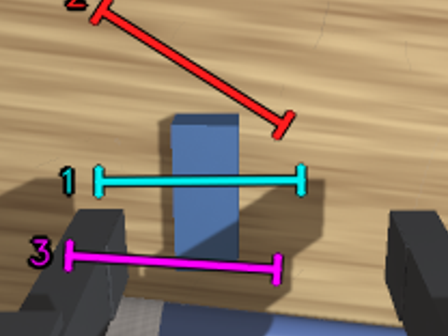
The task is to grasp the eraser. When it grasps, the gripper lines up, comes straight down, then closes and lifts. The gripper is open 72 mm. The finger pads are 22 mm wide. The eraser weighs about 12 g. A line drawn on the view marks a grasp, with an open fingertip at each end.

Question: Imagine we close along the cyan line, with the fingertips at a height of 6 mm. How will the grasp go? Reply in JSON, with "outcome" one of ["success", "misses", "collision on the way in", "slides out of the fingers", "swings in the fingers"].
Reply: {"outcome": "success"}
